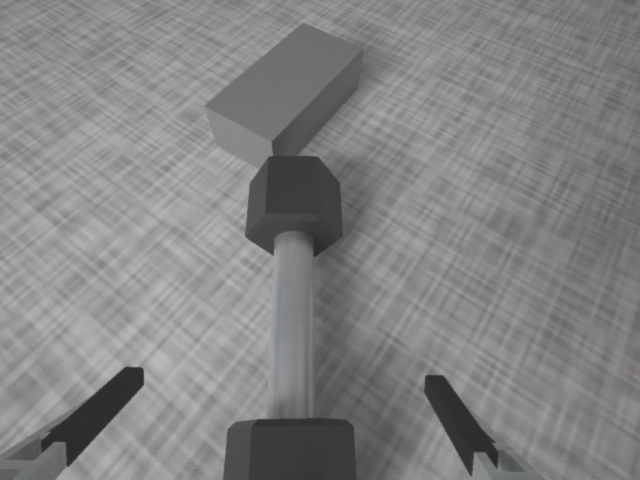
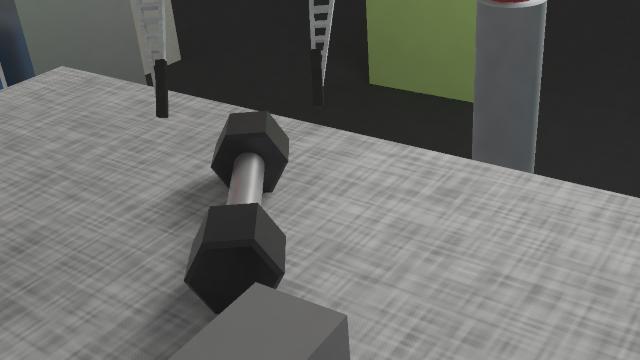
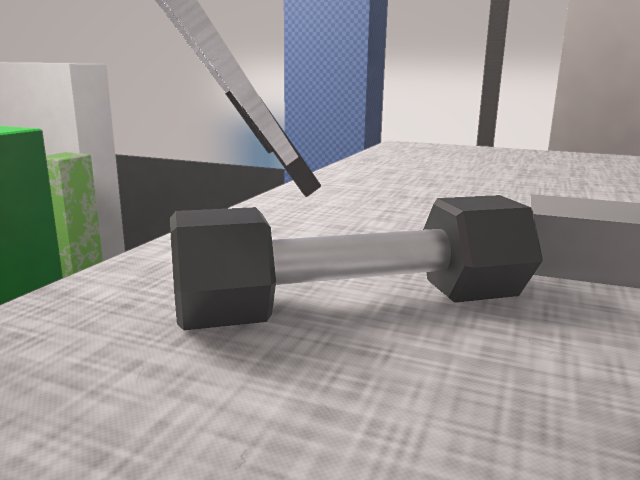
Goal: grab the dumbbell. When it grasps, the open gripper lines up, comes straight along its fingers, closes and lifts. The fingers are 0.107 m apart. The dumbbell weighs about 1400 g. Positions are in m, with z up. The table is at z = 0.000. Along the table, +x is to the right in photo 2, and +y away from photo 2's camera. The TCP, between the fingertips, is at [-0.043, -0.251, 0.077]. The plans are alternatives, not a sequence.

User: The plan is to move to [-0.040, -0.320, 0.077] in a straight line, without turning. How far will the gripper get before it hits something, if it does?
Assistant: All the way

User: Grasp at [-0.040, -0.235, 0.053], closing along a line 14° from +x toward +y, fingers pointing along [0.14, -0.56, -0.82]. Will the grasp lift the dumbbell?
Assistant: No
